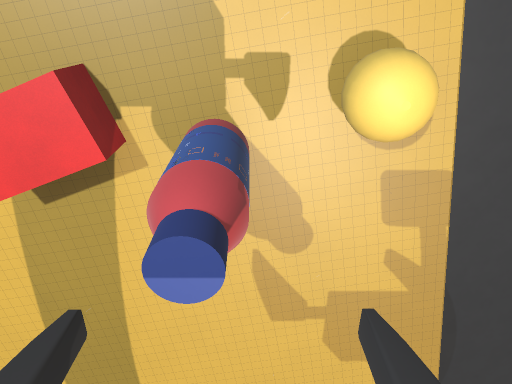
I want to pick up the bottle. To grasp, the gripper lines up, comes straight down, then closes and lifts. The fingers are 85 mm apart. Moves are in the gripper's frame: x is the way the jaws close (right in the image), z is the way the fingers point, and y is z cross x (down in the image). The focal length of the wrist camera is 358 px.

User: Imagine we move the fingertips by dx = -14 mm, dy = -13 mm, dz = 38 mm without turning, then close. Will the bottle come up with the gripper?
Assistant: Yes

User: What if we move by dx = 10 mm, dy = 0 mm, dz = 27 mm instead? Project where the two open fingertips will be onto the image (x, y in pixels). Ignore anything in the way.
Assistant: (142, 268) and (367, 267)
